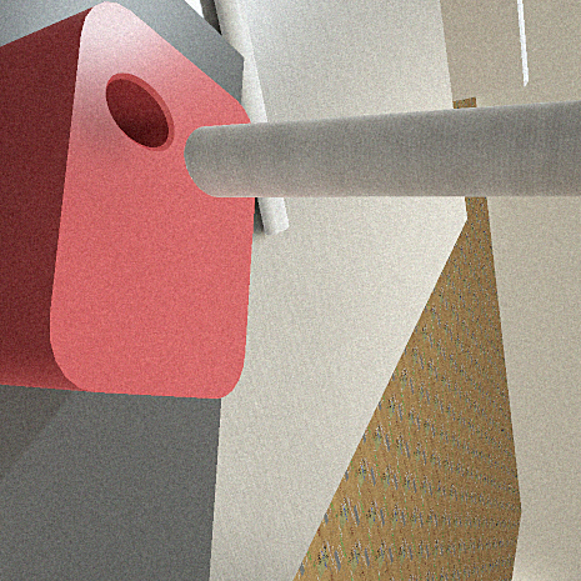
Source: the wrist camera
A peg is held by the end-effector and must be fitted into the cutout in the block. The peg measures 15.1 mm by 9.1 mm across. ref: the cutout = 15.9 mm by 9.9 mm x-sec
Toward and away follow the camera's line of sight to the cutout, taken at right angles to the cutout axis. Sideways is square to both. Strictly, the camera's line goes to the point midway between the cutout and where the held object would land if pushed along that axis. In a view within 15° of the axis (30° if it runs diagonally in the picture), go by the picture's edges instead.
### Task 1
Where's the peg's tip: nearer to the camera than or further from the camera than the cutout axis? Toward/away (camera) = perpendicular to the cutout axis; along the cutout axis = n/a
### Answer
nearer
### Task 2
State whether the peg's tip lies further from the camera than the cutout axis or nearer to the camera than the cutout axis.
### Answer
nearer
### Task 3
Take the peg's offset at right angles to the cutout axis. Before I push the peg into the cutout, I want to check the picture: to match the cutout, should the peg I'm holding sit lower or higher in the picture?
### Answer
higher
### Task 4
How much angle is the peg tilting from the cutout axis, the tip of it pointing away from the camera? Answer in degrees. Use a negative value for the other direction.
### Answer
-2
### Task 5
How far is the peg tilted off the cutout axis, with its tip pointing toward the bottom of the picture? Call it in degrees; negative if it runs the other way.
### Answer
-8
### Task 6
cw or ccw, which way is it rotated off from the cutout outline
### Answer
ccw
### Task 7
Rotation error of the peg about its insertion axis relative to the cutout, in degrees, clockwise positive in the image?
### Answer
-9
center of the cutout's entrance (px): (142, 113)
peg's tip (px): (212, 162)
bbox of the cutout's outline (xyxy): [109, 78, 171, 146]
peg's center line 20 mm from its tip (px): (356, 157)
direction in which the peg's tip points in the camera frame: [-0.86, -0.09, 0.50]
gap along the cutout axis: 19 mm
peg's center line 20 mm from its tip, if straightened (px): (353, 135)
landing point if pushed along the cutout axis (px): (109, 182)
